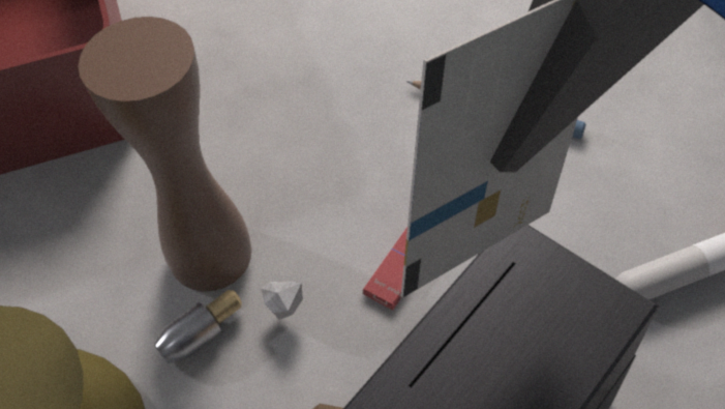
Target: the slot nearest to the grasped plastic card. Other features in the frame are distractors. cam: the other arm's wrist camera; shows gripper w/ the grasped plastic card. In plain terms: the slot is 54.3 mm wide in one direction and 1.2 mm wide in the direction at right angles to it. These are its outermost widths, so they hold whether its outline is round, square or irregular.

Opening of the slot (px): [464, 322]
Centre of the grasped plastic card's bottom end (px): [478, 252]
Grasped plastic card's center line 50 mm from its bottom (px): [503, 132]
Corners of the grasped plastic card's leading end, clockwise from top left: [404, 293], [543, 212], [545, 214], [406, 296]
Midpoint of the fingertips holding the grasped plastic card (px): [493, 161]
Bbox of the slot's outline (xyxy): [410, 263, 514, 385]
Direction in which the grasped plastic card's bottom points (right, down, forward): [-0.03, 0.62, 0.78]
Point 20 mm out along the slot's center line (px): [467, 290]
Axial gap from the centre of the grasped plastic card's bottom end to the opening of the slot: 29.1 mm
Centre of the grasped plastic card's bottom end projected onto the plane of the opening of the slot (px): [472, 300]
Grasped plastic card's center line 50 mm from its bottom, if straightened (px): [490, 144]
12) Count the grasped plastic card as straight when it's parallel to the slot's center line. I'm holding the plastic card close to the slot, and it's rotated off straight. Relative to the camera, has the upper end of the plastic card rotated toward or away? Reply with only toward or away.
away
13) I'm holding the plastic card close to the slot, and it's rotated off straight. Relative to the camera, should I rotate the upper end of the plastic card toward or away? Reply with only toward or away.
toward
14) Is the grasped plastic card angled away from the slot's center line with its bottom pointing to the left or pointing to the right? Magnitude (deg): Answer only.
Left, 3 degrees
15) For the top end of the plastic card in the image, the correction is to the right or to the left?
left
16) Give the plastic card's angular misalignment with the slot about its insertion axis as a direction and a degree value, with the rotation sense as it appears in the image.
clockwise 15 deg
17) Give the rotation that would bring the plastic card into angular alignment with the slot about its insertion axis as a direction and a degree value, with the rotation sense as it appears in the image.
anticlockwise 15 deg
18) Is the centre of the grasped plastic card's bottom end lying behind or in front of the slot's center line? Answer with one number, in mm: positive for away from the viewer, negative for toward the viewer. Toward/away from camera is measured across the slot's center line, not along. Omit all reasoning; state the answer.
7.7
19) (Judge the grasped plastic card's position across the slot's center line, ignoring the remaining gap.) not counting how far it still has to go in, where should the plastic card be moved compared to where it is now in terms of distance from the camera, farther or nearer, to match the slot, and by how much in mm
nearer, 7.7 mm
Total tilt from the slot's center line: 6 degrees
